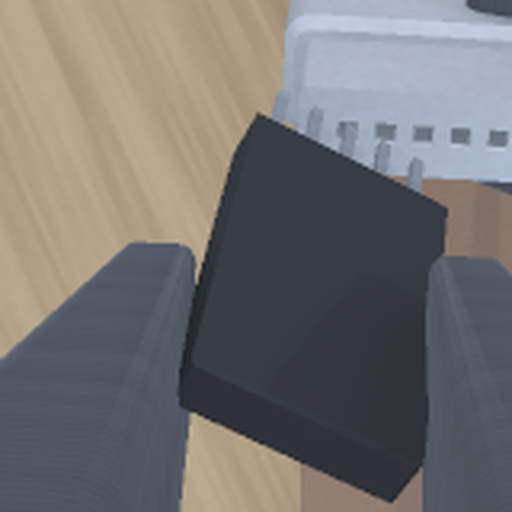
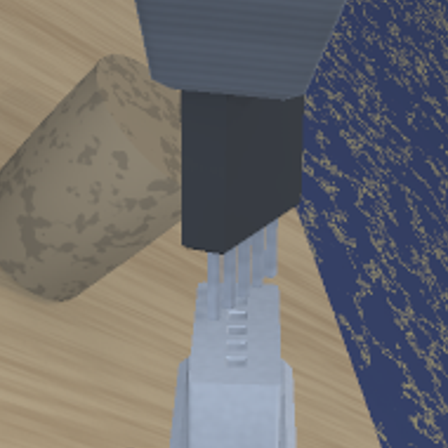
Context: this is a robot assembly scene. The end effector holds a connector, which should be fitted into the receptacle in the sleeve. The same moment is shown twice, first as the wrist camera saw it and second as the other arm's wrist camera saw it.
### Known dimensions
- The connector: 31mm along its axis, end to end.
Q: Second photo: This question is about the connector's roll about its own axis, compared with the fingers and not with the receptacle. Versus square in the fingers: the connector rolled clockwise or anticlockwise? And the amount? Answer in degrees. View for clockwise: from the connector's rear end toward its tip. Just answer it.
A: 25° clockwise

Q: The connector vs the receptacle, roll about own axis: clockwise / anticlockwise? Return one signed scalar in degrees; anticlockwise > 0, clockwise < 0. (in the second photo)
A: -25

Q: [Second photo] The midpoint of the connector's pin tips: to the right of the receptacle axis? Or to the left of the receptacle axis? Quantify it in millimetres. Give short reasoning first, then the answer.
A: Tip at [243, 296], receptacle at [236, 329]
Gap along the axis ≈ 0.5 mm
Pushed straight in, it lands at [243, 302]
Its miss has a component of 5.3 px to the right
Scale that way ≈ 12.98 px/mm
Offset = 5.3 / 12.98 = 0.4 mm
Final answer: 0.4 mm right

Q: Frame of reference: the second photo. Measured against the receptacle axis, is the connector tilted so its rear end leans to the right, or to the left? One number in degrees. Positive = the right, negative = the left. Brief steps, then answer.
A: Tip at [243, 296]
10 mm back along its center line: [244, 174]
If it were straight, that would be at [247, 176]
The difference has a component of 2.5 px to the left
At about 13.26 px/mm, that's 2.5 / 13.26 = 0.2 mm
Its rear end leans asin(0.2 / 10) = 1° that way, so its tip points to the right
Final answer: -1

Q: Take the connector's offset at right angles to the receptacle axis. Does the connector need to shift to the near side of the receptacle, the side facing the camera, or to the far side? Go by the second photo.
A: near

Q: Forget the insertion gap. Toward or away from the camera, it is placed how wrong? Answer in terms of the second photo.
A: Too far away from the camera

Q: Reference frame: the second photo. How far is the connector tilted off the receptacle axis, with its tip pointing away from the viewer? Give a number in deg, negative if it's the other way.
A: -4

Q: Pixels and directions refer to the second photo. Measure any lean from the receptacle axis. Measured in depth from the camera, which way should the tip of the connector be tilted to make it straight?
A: Away from the camera

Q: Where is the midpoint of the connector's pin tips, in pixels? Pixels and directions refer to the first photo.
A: [350, 129]

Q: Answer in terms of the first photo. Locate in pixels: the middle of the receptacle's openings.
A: [422, 135]

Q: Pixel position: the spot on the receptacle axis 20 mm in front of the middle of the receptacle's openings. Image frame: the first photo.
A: [423, 315]

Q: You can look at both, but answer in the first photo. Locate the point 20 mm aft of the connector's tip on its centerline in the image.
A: [316, 312]

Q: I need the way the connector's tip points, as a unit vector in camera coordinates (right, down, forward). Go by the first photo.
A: [0.12, -0.54, 0.83]

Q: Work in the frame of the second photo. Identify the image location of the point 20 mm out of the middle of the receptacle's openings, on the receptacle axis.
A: [245, 72]

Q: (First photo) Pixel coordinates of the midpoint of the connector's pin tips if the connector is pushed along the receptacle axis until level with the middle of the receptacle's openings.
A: [350, 126]
